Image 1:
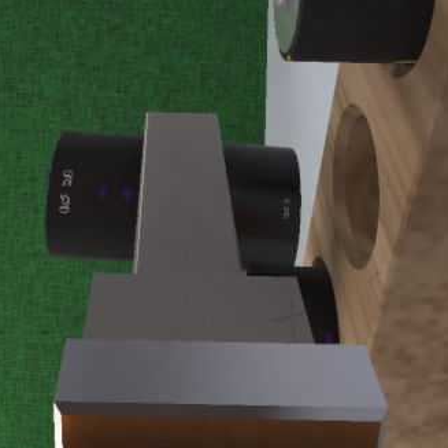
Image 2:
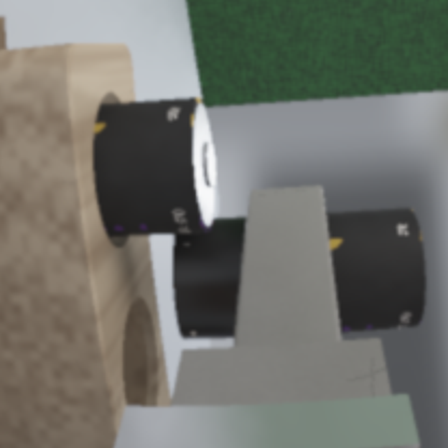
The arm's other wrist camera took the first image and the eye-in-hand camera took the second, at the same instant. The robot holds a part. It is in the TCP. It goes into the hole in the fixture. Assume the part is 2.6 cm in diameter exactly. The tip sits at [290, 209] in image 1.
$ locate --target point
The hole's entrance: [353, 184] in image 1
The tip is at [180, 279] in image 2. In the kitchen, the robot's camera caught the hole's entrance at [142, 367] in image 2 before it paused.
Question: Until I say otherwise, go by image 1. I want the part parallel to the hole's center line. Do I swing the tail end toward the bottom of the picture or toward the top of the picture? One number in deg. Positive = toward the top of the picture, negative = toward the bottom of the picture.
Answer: -3.0
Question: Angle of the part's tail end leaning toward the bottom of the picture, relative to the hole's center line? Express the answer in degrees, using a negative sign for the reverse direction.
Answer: -3.0
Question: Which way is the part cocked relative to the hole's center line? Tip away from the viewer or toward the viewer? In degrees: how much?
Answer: toward, 0.8°
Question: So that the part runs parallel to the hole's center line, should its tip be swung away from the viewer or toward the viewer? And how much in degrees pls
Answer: away, 0.8°
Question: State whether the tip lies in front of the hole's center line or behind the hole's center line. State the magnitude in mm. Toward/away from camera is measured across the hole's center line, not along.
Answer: behind, 18.1 mm
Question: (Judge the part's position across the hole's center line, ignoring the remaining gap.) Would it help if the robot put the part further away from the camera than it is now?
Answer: No
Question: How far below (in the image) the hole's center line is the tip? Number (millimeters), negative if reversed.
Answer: 5.1
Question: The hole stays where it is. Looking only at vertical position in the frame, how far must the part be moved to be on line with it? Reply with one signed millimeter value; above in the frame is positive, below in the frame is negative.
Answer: +5.1 mm
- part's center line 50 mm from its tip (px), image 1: [57, 191]
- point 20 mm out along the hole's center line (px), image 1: [247, 182]
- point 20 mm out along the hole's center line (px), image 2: [237, 365]
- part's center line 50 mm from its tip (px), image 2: [413, 266]
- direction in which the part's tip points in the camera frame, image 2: [-1.00, 0.05, -0.03]
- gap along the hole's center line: 8.5 mm
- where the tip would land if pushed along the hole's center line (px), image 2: [141, 280]
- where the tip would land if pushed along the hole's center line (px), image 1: [330, 210]
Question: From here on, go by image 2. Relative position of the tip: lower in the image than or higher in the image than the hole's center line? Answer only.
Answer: higher
